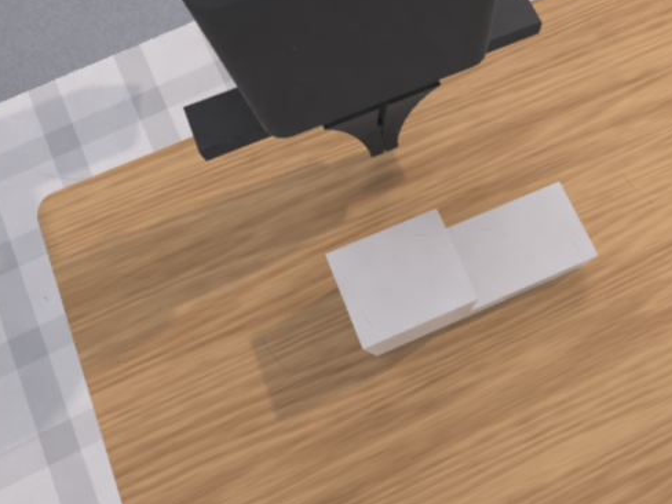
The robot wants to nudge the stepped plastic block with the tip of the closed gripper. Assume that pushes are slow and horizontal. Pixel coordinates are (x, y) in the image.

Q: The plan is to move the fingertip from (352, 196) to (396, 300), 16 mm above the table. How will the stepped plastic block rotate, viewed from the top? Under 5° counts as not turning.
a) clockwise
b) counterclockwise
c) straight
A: b
